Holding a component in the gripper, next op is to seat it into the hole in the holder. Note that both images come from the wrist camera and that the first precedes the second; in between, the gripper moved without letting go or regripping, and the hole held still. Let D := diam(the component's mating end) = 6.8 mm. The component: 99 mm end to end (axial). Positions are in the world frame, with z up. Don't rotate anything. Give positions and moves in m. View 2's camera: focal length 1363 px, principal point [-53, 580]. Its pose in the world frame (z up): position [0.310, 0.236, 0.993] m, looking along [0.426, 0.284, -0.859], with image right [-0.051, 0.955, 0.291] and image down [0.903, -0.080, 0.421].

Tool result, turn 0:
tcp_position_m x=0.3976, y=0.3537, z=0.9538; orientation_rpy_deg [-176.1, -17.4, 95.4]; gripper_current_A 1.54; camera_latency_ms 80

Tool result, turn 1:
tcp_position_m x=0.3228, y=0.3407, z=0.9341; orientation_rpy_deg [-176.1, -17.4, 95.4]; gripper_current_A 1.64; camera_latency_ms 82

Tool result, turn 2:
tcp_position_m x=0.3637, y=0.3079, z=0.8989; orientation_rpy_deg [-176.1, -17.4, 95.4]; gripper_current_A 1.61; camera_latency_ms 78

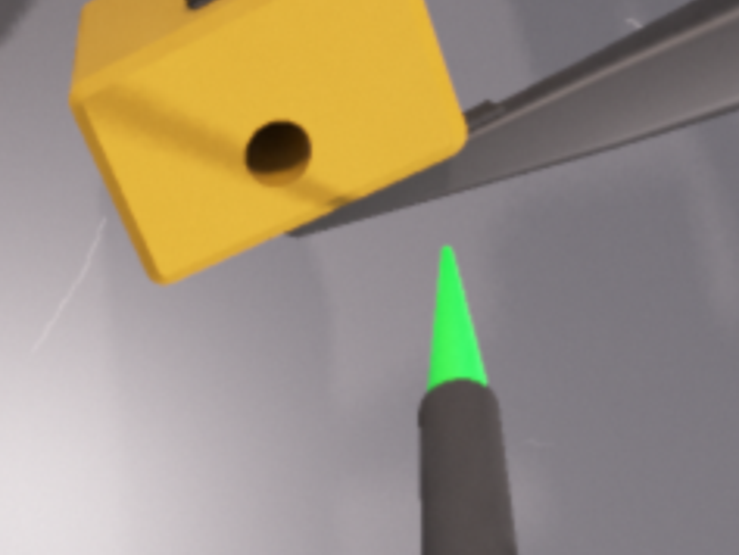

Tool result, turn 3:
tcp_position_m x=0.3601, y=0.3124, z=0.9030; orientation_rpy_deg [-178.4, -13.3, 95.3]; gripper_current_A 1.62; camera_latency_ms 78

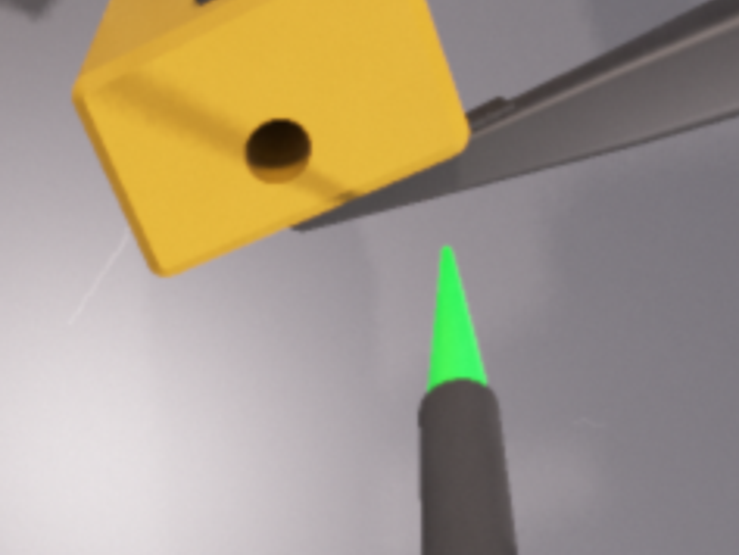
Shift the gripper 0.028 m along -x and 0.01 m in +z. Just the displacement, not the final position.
x=-0.0280, y=0.0000, z=0.0100

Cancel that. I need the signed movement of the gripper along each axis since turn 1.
x=0.0373, y=-0.0283, z=-0.0311

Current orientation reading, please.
[-178.4, -13.3, 95.3]
